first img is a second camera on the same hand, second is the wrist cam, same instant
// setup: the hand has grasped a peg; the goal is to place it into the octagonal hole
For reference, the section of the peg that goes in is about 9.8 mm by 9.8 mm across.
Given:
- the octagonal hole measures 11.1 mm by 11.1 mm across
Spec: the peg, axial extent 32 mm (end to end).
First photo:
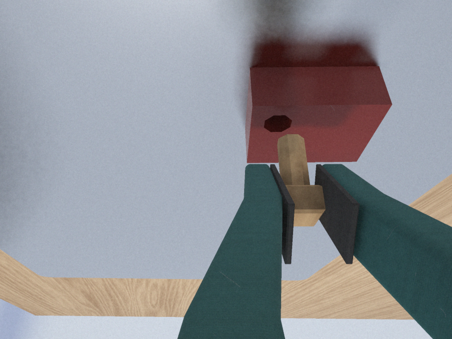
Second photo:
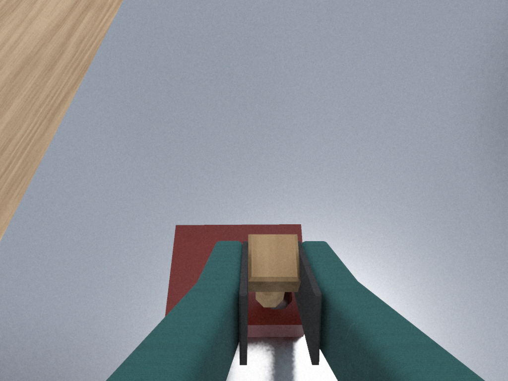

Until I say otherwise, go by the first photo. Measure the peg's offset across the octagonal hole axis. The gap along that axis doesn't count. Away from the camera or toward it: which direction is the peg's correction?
Away from the camera.
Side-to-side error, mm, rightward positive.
4.1 mm
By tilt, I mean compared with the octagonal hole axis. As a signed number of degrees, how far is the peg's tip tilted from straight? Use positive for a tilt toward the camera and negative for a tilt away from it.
+2°
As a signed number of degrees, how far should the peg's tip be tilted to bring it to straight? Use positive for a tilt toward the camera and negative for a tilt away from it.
-2°
